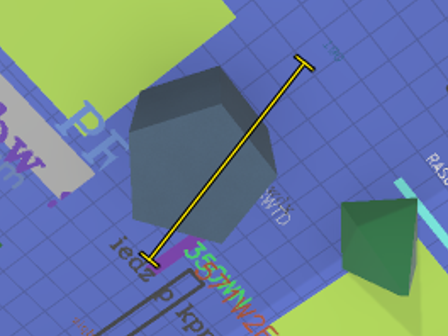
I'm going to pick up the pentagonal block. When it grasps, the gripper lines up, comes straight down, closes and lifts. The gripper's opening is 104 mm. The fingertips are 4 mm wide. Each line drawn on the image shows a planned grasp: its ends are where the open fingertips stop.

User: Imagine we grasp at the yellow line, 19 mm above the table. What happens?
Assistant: It's held firmly, and lifts cleanly.
